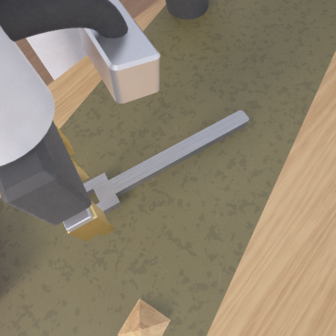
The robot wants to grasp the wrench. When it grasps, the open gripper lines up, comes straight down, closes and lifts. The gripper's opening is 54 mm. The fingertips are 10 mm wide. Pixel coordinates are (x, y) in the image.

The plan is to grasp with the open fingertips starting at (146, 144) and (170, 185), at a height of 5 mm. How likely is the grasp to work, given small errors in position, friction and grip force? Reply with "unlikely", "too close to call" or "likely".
likely
